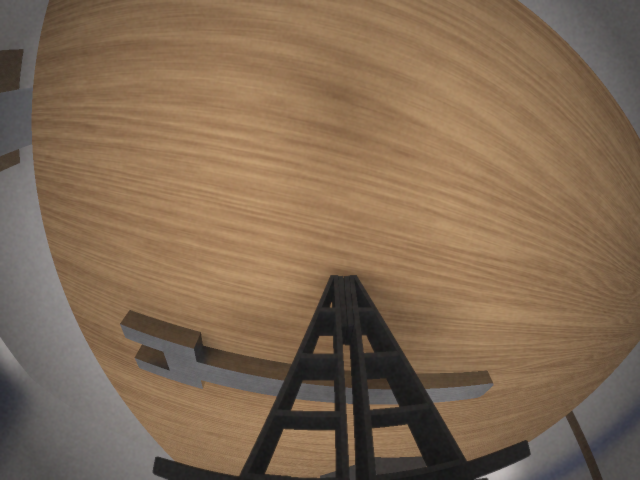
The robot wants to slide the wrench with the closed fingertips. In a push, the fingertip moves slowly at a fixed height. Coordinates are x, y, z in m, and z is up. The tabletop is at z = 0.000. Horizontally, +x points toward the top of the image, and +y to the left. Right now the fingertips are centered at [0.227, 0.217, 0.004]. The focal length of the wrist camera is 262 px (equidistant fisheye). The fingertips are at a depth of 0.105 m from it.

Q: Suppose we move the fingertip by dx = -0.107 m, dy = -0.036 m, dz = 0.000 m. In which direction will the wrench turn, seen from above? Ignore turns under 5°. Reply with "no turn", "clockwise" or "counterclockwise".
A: clockwise
